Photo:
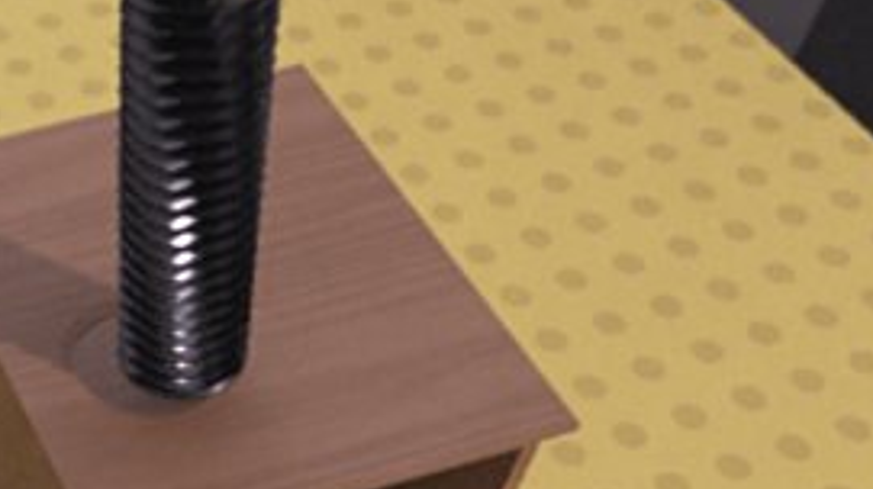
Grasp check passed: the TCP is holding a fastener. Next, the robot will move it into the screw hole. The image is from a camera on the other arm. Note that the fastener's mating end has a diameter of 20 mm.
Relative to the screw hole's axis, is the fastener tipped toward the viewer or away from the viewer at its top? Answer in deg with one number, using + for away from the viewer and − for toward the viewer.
+1
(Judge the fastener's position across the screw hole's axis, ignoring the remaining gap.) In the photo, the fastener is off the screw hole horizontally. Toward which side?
The right side
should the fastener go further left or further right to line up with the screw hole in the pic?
further left
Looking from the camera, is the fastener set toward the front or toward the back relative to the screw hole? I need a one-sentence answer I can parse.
It is set toward the front.
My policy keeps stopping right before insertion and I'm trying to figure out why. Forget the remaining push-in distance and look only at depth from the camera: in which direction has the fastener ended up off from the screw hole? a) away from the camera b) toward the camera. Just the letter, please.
b
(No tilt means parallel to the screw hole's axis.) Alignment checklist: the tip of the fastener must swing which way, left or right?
left
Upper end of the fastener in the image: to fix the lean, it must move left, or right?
right
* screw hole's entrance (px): (142, 356)
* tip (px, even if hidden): (181, 357)
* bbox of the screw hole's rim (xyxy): [73, 306, 211, 408]
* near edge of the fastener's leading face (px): (174, 399)
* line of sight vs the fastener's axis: 45°
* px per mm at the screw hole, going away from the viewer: 4.7
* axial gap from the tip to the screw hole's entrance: 3.1 mm
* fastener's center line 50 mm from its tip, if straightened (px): (232, 93)
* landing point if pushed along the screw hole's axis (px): (179, 370)
